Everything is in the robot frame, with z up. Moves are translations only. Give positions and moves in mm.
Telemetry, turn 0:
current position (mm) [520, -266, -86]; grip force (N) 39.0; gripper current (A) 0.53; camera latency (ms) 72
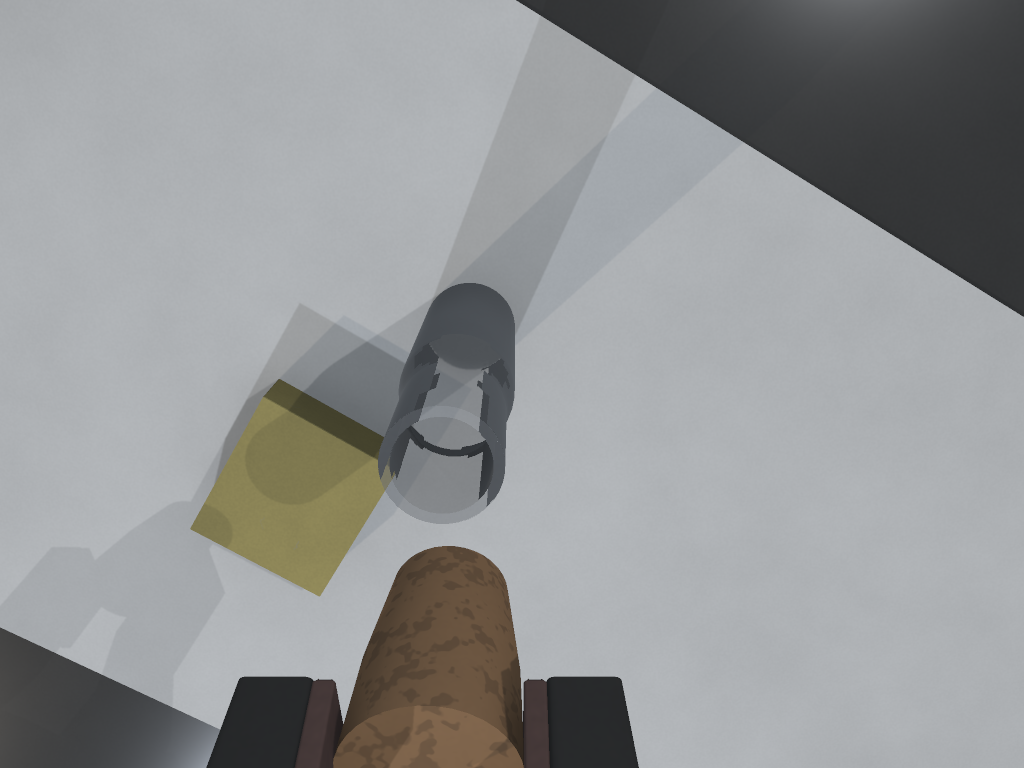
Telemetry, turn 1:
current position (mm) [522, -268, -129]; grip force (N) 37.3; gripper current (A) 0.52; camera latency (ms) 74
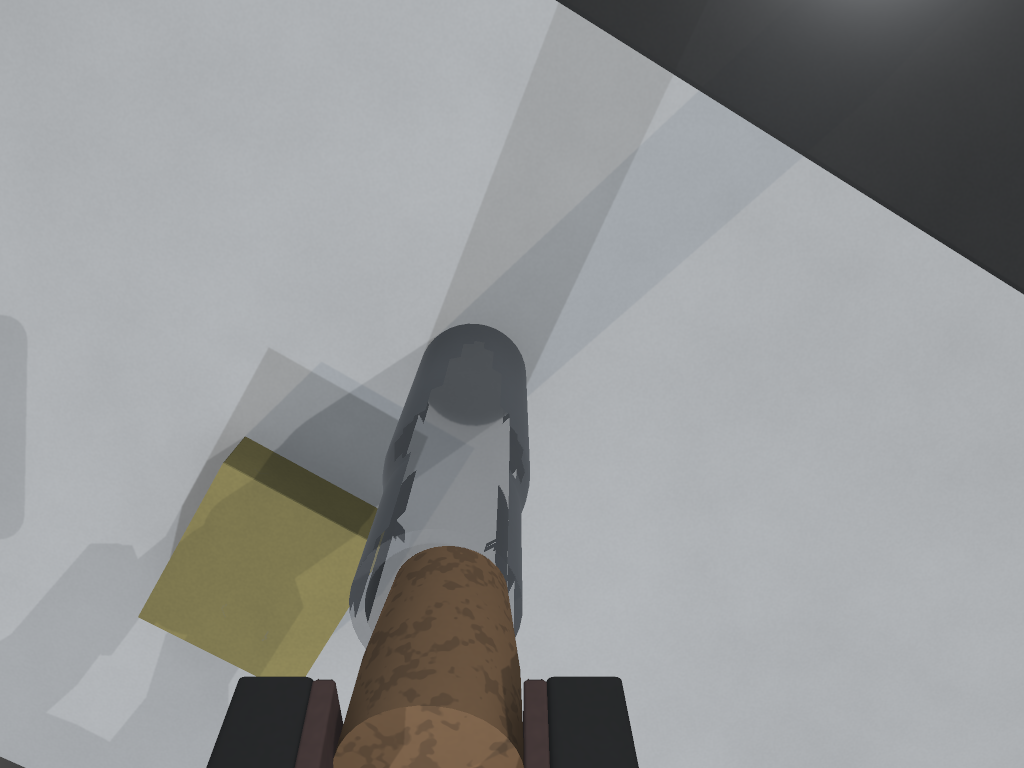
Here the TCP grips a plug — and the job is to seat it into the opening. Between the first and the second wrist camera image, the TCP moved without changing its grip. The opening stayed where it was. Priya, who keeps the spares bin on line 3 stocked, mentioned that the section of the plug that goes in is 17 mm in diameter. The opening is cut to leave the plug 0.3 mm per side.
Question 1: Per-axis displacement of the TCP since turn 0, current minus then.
[2, -2, -43]
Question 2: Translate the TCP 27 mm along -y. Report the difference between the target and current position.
[0, -27, 0]
